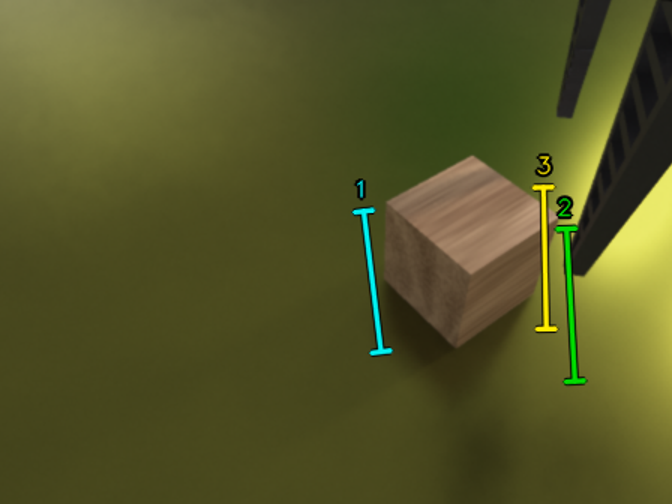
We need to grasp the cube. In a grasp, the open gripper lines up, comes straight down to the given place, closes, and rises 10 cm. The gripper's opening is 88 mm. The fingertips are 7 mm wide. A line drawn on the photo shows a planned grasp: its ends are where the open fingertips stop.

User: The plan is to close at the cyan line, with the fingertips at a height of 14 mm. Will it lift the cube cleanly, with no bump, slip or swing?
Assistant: No
